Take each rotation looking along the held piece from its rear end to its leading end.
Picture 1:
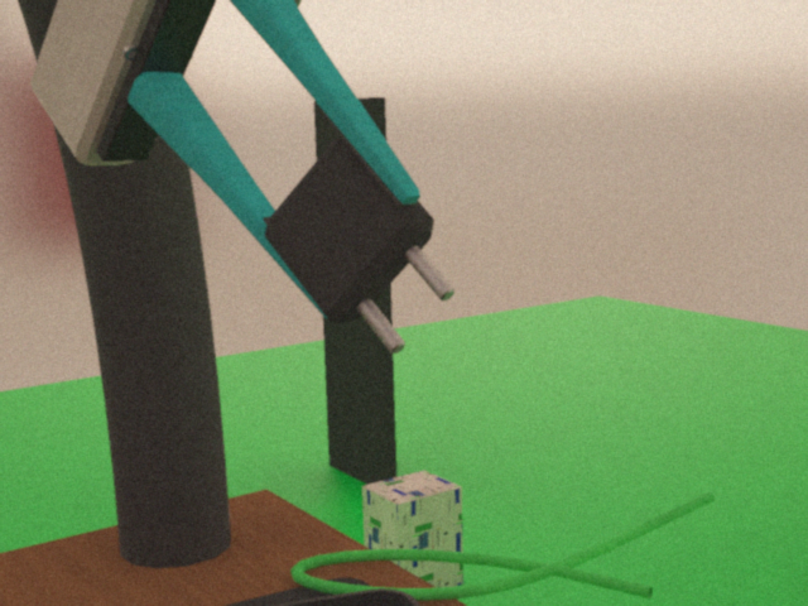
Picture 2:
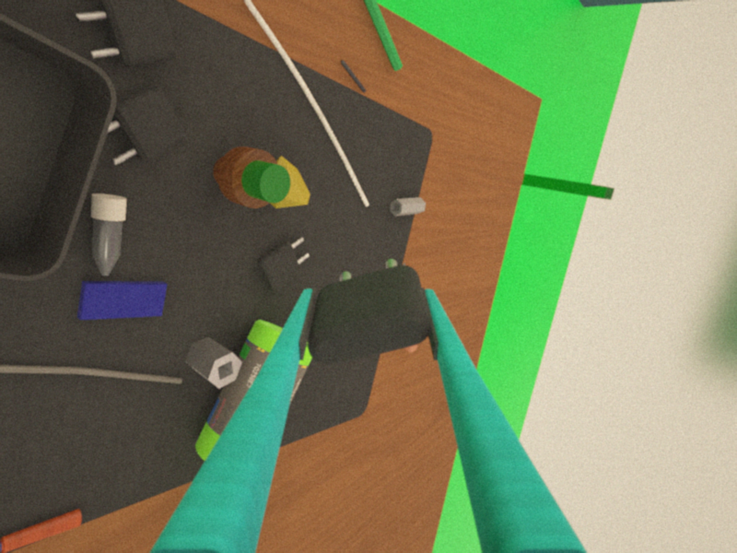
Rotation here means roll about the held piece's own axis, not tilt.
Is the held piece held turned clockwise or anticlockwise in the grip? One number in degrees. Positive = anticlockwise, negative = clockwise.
17
